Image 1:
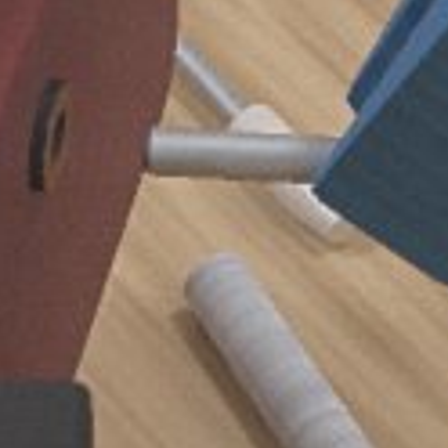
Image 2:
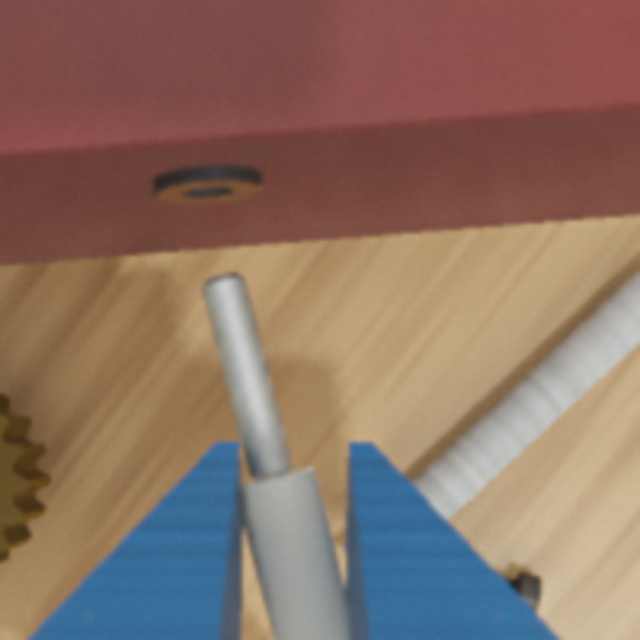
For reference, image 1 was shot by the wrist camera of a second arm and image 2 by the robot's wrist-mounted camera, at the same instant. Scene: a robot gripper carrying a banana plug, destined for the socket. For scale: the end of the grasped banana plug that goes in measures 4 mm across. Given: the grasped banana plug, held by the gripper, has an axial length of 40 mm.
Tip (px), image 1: [143, 150]
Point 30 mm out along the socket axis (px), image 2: [237, 539]
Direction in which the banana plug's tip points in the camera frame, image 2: [-0.25, -0.96, -0.12]
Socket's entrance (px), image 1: [57, 137]
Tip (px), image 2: [221, 276]
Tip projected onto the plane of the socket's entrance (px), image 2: [214, 192]
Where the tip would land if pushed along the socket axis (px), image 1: [59, 136]
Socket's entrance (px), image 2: [208, 192]
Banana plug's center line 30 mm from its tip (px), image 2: [307, 607]
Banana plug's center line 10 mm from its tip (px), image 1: [265, 157]
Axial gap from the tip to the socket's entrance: 7.1 mm

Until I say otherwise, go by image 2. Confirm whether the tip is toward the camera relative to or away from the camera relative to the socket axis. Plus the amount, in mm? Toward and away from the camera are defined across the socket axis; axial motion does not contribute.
Away, 0.4 mm
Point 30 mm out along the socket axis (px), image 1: [419, 198]
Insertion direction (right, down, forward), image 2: [-0.08, -0.99, -0.11]

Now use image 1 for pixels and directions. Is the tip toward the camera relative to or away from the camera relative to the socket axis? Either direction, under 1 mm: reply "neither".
neither

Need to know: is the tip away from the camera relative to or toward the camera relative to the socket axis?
Away
